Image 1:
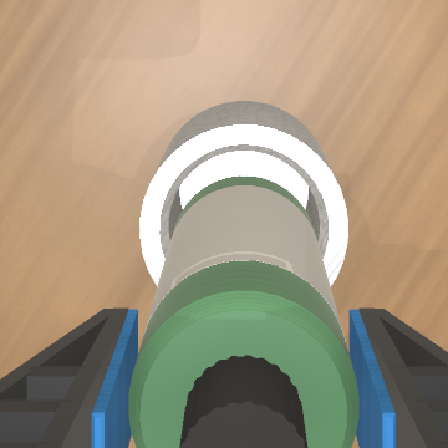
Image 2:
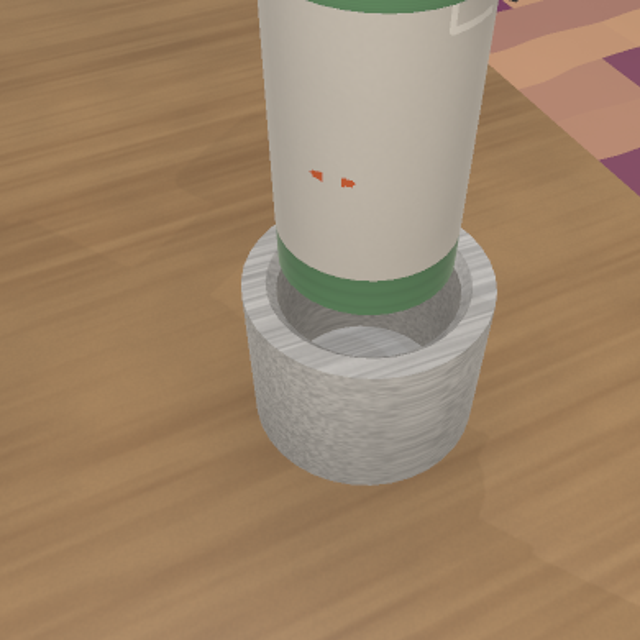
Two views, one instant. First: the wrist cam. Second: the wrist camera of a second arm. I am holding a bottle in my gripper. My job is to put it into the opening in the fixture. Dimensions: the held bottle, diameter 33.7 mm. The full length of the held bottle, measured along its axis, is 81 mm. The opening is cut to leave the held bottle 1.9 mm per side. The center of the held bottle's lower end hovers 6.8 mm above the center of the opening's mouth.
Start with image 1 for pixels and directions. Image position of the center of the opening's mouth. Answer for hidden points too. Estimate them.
(244, 229)

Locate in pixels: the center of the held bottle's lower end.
(244, 245)

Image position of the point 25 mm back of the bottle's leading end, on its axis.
(243, 288)

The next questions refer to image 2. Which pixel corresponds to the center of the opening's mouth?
(369, 279)

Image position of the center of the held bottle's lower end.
(366, 258)

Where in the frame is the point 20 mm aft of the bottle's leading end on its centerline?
(370, 171)

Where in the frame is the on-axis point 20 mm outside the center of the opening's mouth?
(373, 198)

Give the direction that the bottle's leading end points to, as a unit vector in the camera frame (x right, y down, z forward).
[-0.03, 0.61, 0.79]

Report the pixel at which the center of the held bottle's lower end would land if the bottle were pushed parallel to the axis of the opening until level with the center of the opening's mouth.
(365, 283)

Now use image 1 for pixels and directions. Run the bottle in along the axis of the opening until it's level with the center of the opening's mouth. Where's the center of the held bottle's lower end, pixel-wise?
(244, 235)

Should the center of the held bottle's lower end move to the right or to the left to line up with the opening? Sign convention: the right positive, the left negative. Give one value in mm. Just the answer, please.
0.0

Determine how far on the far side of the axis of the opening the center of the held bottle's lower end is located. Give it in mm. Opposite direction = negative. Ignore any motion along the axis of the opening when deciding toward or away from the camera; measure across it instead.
1.5

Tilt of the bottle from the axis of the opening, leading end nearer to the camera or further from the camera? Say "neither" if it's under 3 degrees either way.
neither
